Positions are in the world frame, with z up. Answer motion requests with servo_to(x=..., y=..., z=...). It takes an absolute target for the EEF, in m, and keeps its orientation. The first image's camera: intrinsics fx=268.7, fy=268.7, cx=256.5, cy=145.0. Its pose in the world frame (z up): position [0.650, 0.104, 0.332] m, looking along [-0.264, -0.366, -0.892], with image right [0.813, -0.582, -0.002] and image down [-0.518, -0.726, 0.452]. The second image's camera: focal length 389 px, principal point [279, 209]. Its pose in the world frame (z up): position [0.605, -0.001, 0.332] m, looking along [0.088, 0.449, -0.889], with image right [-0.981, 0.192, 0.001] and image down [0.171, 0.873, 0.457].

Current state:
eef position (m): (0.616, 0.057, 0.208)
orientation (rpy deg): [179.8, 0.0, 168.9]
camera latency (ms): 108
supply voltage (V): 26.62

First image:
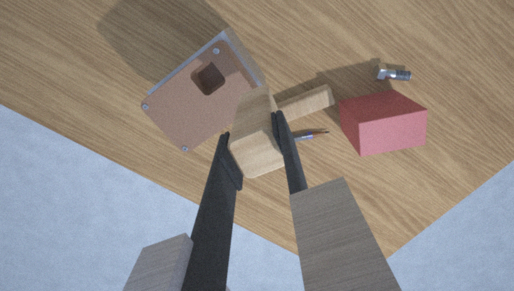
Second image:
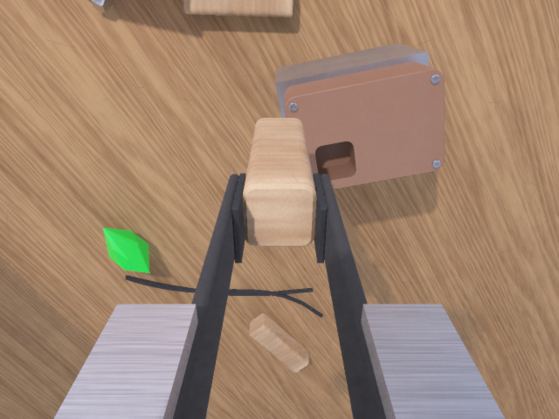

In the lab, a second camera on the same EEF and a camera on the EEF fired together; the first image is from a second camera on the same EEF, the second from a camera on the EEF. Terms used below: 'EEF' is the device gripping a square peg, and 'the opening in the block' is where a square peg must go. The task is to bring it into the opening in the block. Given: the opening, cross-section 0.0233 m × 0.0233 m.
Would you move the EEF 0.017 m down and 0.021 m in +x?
servo_to(x=0.637, y=0.057, z=0.191)
